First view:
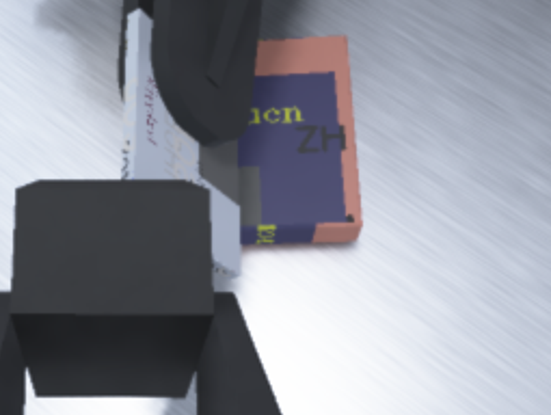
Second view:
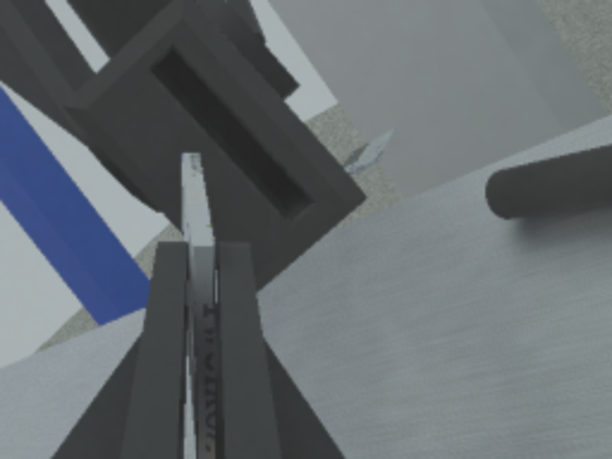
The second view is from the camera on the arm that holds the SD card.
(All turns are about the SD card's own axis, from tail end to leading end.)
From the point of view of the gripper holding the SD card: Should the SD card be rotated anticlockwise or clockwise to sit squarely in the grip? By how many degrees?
clockwise, 2.0°

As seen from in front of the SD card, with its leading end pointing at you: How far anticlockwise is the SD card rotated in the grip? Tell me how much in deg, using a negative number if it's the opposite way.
-2.0

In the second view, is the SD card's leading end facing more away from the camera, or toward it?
away
